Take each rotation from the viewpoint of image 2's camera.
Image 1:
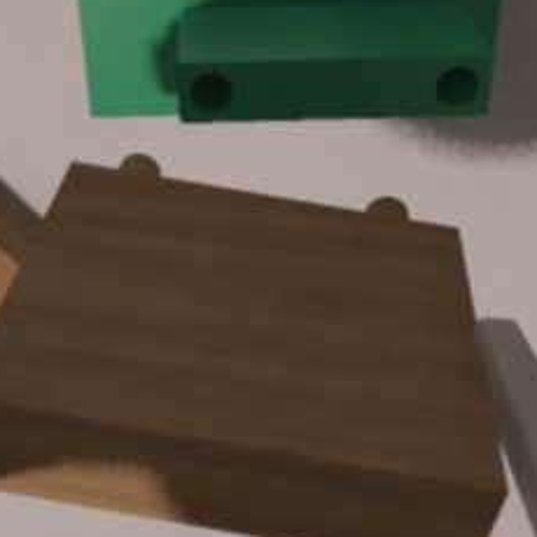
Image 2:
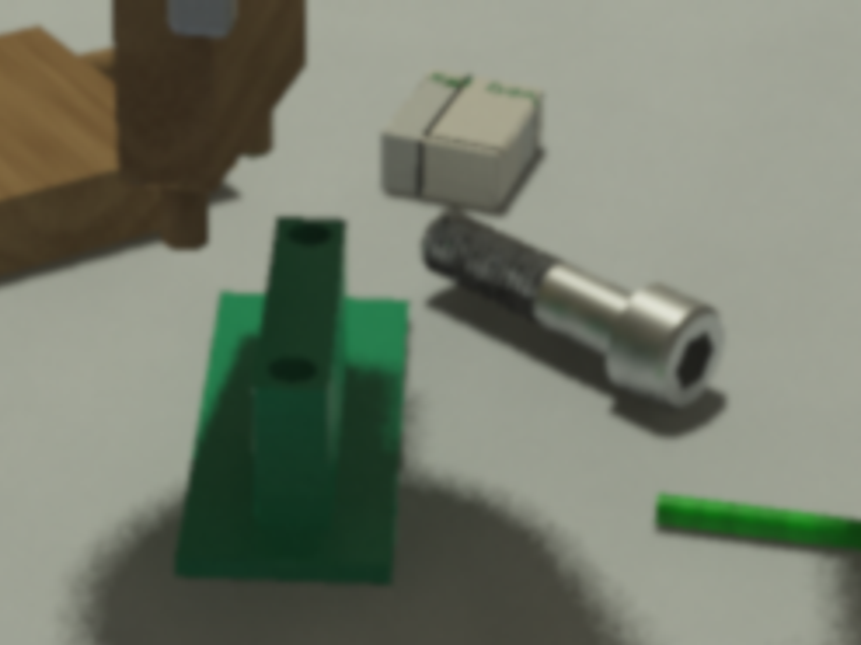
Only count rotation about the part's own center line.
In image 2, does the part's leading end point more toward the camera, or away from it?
away

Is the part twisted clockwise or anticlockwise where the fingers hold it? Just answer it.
clockwise

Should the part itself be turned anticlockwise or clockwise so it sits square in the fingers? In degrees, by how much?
9° anticlockwise
